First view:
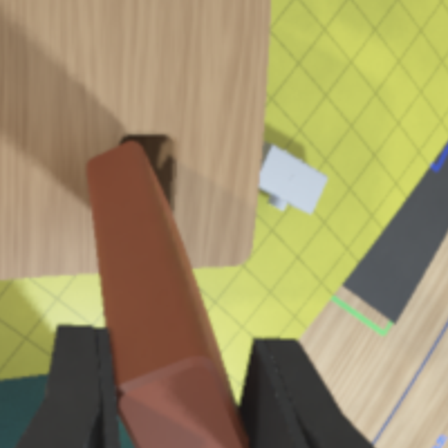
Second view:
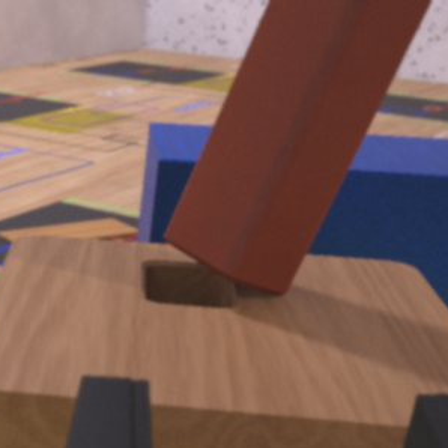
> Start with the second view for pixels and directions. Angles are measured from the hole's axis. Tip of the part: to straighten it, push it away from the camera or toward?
Away
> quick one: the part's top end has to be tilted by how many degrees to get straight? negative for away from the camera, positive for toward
+9.8°
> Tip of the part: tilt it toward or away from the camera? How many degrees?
Away, 9.8°
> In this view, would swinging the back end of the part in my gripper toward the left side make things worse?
No
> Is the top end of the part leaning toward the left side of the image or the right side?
Right side
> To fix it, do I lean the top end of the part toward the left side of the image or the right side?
Left side
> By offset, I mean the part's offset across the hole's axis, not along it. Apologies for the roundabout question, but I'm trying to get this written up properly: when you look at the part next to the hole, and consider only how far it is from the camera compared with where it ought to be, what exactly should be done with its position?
Move it closer to the camera
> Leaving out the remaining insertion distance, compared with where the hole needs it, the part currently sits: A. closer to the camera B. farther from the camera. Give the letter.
B
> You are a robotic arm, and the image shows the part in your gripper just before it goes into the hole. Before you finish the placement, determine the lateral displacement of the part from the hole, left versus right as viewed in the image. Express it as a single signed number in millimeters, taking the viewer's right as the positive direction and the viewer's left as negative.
+6.8 mm
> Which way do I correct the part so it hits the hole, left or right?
left
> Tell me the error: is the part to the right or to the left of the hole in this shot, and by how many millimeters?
To the right, 6.8 millimeters
